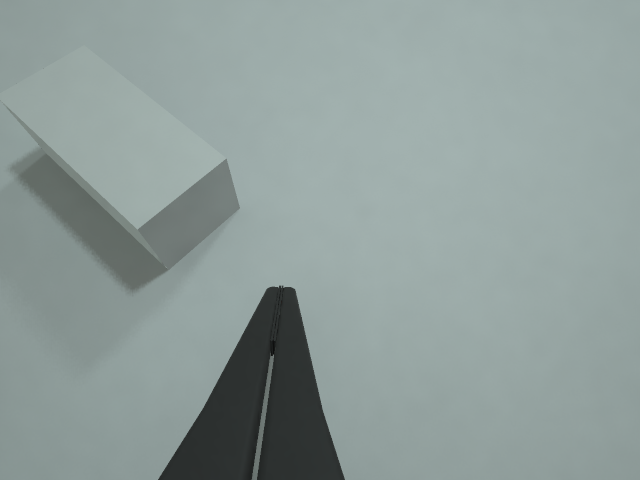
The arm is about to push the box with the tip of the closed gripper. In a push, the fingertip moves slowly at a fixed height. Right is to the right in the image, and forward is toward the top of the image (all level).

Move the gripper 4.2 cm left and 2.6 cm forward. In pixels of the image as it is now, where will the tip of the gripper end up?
(176, 226)

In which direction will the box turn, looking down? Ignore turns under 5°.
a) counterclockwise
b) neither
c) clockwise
b
